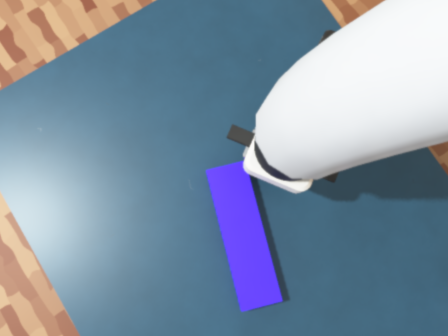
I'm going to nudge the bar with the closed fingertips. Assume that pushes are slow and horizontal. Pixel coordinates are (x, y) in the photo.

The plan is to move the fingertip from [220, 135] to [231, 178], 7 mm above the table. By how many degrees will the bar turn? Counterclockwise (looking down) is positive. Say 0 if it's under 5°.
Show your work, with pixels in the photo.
In the photo, it goes mostly down.
The center of mass is at [242, 234].
The push's line passes through the center of mass.
Pushing down, through the center of mass, slides it with almost no turn.
Answer: 0
